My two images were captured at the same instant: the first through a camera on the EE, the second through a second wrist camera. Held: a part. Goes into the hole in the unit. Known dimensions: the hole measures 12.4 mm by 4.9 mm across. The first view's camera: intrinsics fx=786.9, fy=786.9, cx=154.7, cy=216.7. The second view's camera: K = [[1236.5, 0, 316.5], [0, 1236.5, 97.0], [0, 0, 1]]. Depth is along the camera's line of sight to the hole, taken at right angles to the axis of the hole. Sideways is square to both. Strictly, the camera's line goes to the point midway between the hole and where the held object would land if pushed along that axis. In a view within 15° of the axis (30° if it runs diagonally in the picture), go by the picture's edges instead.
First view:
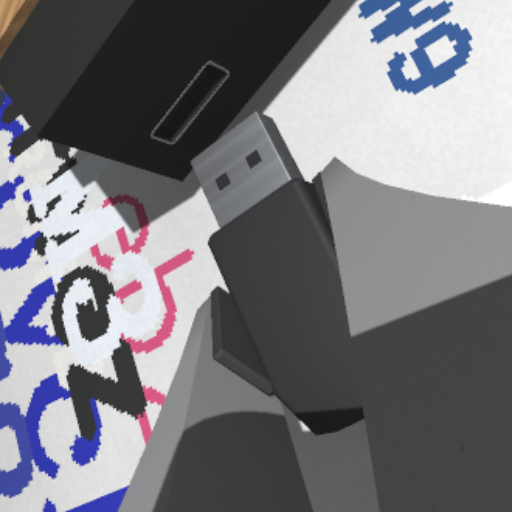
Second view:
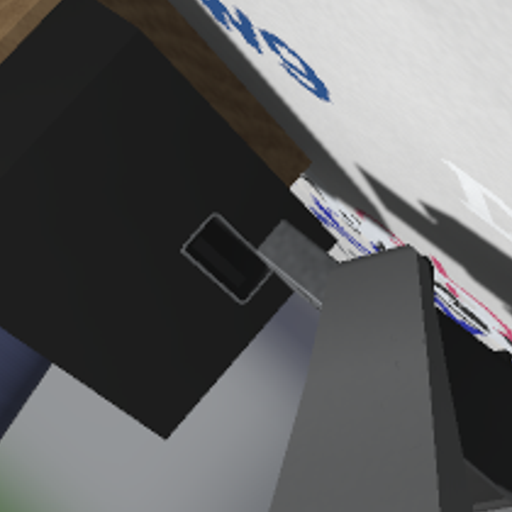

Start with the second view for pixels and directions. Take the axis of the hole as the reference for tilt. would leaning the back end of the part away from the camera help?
no
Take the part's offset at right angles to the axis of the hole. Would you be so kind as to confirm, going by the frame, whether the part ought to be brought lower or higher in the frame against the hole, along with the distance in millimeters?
Lower, 4.4 mm
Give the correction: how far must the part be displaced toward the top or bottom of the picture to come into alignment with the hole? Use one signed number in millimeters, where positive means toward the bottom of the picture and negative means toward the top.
+4.4 mm
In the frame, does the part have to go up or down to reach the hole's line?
It has to go down in the frame.
